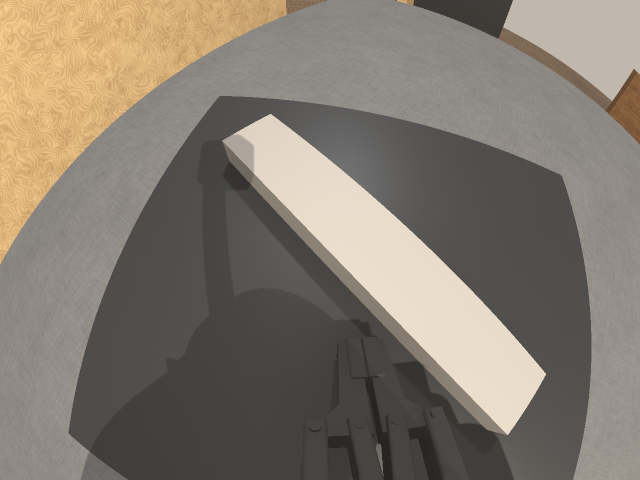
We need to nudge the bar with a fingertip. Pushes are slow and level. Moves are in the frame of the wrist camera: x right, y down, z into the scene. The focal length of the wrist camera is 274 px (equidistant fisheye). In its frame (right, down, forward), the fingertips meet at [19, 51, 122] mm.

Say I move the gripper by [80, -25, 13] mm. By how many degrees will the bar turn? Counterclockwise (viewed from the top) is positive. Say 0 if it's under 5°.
28

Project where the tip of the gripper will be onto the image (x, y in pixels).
[490, 285]

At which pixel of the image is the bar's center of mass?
[374, 254]

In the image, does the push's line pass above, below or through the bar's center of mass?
Below it

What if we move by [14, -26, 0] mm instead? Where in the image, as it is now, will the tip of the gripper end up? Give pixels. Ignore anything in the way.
[389, 293]

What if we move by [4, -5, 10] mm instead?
[365, 331]
